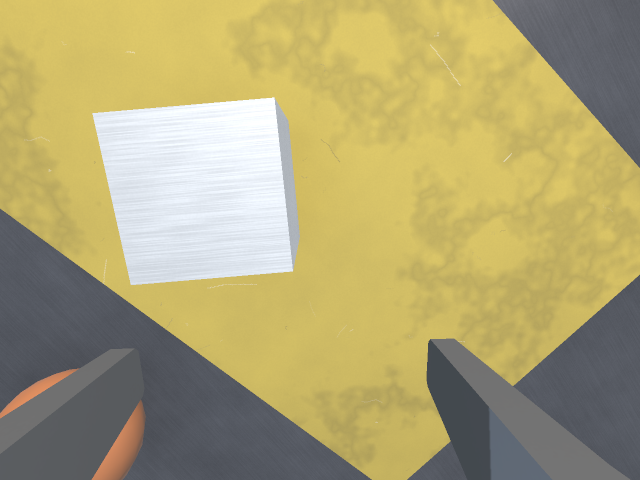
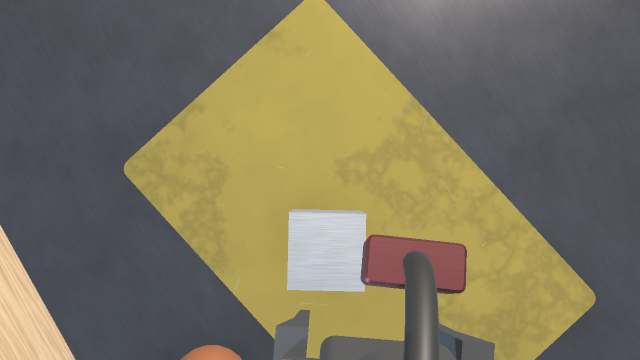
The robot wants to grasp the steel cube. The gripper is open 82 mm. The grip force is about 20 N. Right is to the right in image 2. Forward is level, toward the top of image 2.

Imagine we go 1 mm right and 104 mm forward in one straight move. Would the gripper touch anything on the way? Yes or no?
No
